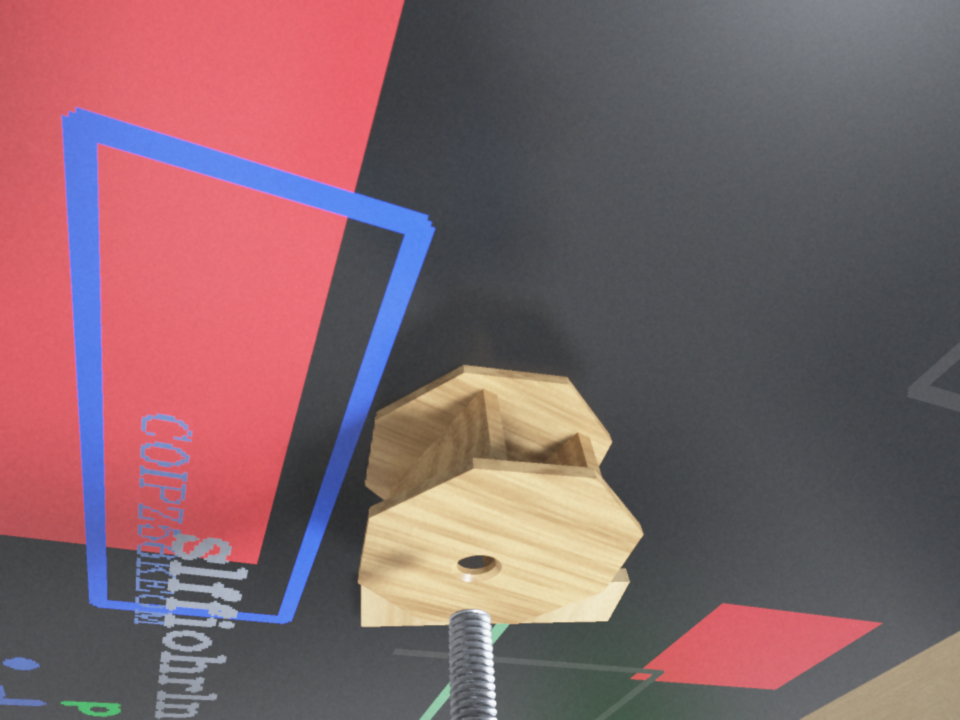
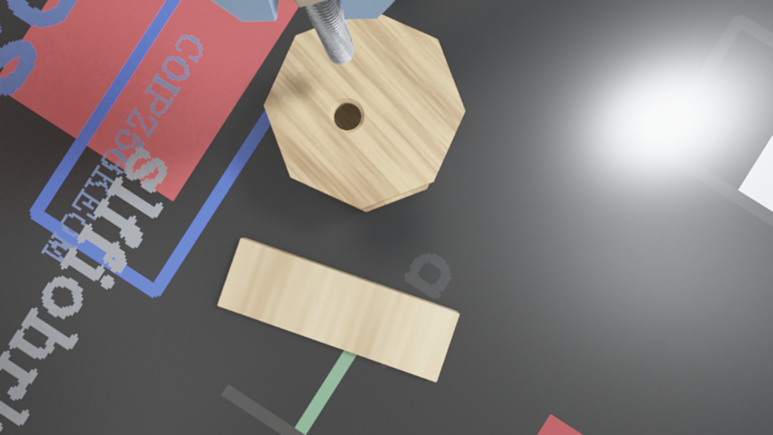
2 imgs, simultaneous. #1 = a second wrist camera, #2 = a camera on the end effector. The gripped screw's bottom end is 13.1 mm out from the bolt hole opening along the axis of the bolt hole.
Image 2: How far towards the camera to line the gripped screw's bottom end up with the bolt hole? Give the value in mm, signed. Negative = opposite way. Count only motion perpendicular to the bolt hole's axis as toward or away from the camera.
9.7

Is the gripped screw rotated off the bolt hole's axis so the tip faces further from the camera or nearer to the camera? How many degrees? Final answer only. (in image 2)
0.9 degrees nearer

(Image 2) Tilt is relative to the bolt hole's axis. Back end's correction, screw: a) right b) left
a

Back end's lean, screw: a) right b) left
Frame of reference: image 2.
b

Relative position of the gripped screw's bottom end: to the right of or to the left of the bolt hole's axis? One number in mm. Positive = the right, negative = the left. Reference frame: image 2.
3.3

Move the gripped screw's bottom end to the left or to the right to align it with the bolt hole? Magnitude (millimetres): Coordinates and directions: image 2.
3.3 mm left
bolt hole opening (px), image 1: [476, 568]
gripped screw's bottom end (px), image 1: [469, 617]
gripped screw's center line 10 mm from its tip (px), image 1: [472, 695]
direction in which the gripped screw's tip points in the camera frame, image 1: [-0.05, -0.65, 0.76]
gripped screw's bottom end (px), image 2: [340, 51]
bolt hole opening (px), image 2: [346, 115]
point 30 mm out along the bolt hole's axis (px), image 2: [329, 71]
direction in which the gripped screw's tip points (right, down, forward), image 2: [0.05, 0.03, 1.00]
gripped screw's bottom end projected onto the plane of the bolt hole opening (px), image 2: [347, 72]
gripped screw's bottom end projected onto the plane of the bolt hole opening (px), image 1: [463, 535]

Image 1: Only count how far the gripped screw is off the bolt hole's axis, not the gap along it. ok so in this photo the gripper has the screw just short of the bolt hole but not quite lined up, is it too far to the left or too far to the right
too far to the left

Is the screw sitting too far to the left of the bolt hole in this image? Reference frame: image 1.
Yes
